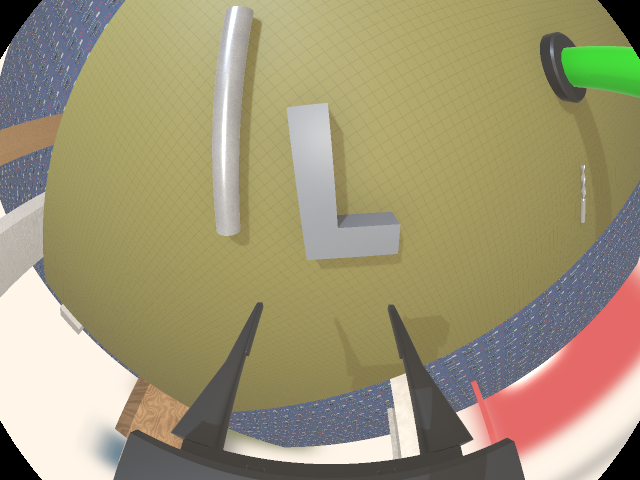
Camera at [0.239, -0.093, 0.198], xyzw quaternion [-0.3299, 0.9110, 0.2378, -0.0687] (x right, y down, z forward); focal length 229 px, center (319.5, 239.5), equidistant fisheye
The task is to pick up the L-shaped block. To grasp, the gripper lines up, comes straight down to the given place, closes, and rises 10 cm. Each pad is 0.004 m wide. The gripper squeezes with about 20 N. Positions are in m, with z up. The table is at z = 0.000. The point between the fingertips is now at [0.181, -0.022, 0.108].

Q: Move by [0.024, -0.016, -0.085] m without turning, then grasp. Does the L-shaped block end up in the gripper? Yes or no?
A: Yes

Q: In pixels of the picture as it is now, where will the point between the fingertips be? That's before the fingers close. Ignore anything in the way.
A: [316, 205]

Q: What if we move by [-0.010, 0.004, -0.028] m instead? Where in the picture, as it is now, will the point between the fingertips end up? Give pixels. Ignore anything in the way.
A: [333, 288]

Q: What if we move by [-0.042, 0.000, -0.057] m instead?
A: [364, 280]

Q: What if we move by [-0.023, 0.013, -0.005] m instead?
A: [340, 327]

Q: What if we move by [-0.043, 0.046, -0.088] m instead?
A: [329, 289]
